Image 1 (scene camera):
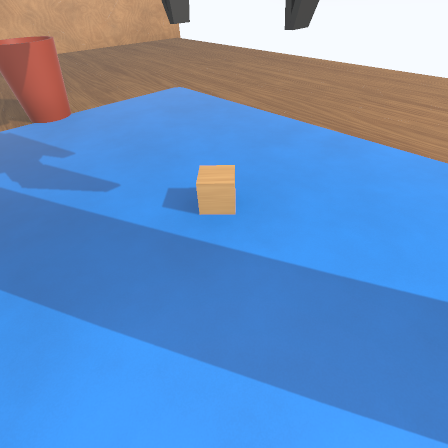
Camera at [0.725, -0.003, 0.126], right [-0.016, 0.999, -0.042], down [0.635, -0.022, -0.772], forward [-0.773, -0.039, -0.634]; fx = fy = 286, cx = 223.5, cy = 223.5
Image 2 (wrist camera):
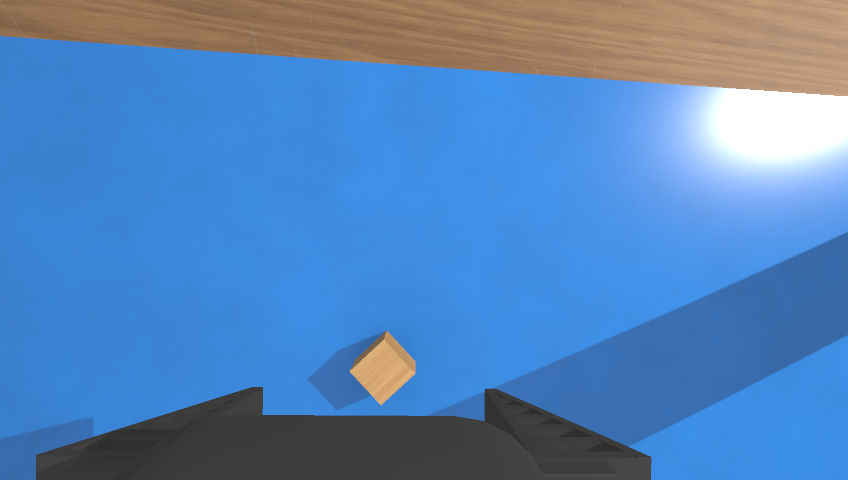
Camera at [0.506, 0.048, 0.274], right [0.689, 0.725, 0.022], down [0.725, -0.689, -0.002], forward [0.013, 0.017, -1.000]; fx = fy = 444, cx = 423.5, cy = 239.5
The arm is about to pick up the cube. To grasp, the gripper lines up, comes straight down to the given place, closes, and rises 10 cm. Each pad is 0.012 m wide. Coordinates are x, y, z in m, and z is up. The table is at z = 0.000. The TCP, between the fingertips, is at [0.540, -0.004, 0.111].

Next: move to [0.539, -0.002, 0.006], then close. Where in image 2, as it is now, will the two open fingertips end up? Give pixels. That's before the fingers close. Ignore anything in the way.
[324, 335] and [459, 337]

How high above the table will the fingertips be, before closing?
0.006 m

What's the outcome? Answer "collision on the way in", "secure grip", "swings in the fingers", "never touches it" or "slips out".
slips out

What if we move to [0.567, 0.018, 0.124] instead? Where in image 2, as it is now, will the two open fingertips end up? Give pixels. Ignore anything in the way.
[354, 429] and [592, 431]

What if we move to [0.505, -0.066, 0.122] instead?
[46, 468] and [288, 468]

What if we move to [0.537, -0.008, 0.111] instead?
[249, 406] and [471, 407]
